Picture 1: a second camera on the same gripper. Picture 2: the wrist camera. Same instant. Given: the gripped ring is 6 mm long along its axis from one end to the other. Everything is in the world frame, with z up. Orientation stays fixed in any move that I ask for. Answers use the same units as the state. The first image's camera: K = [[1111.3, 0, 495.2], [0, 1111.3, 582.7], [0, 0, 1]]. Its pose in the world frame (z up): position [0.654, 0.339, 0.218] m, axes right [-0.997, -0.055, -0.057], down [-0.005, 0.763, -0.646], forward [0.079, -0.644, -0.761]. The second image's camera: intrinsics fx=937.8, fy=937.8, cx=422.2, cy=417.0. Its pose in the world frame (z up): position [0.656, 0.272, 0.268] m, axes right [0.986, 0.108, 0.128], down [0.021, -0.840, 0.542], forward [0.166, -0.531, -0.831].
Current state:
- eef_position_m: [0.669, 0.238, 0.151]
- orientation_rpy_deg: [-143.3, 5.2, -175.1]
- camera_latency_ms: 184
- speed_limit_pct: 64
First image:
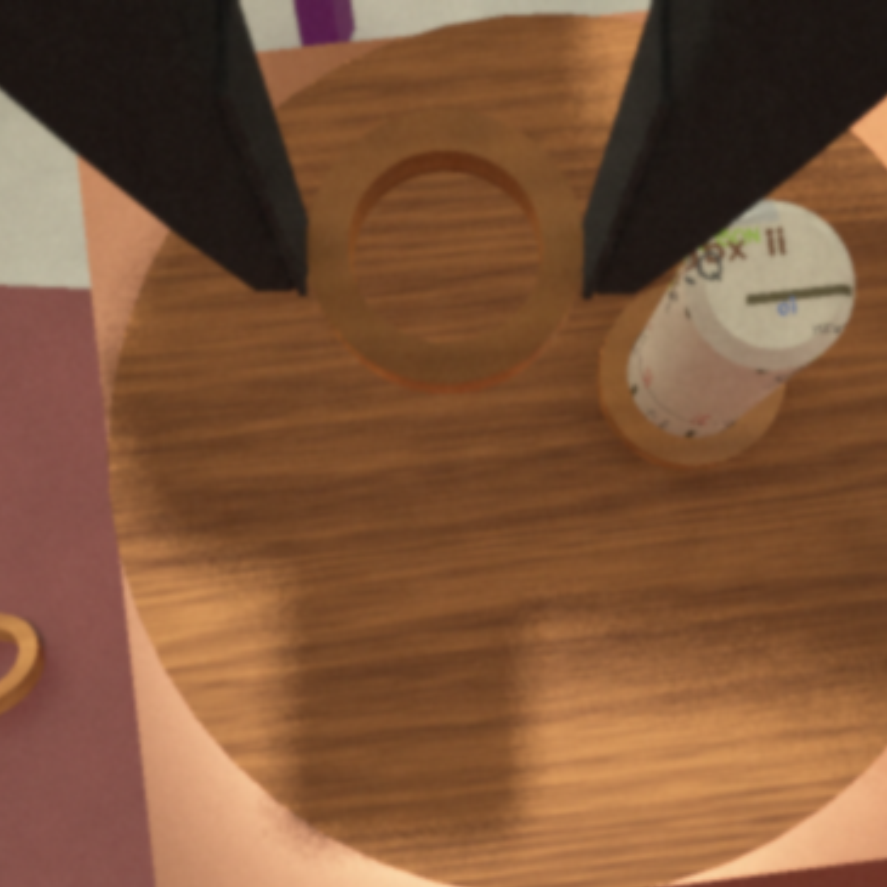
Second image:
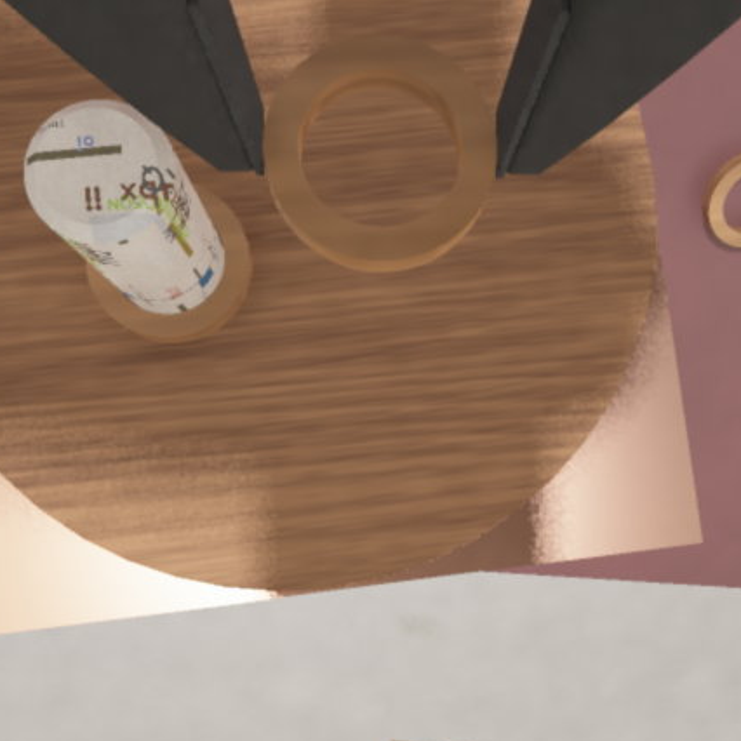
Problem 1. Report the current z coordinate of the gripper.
0.151
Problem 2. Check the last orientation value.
[-143.3, 5.2, -175.1]
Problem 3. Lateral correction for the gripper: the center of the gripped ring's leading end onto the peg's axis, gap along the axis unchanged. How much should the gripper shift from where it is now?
[-0.037, -0.002, -0.003]
